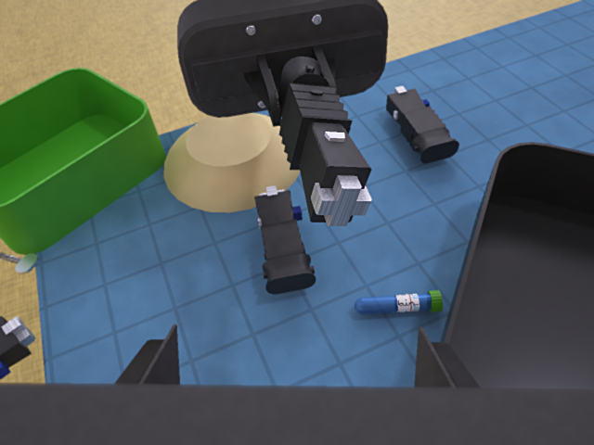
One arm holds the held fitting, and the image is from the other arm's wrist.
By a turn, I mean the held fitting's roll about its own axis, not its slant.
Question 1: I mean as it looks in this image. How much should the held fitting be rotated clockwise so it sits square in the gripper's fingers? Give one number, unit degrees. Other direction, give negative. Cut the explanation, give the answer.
-17
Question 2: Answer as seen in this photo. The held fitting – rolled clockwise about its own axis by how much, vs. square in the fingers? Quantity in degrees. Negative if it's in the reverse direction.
+17
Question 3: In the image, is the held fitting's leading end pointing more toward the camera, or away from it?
toward
